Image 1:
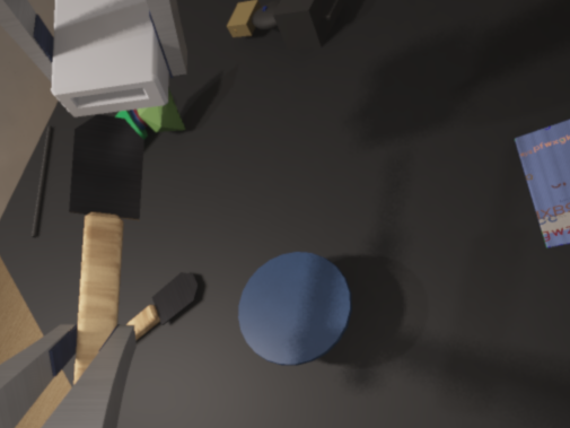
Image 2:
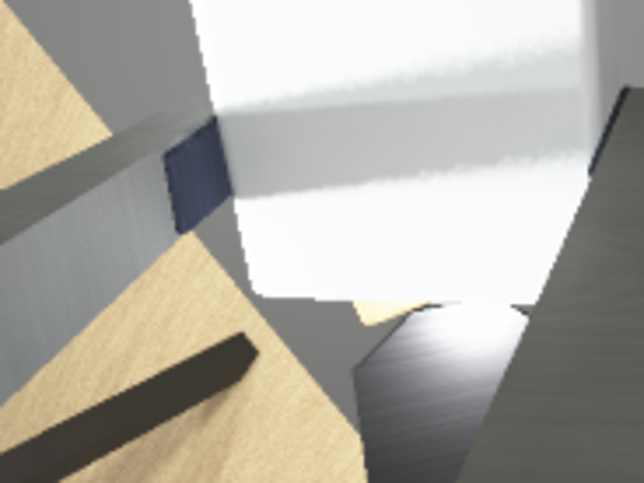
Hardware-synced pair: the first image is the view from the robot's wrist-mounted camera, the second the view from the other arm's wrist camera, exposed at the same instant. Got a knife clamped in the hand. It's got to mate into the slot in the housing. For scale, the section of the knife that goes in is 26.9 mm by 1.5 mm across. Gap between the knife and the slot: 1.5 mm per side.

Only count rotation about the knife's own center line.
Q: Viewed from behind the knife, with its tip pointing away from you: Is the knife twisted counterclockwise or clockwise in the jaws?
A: clockwise
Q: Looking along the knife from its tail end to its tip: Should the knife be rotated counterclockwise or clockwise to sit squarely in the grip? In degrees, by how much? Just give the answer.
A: counterclockwise, 11°
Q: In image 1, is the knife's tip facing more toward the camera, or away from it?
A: away
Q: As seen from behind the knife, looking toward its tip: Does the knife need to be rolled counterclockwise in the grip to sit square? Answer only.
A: yes
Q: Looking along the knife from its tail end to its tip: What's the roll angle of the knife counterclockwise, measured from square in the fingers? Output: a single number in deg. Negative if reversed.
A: -11
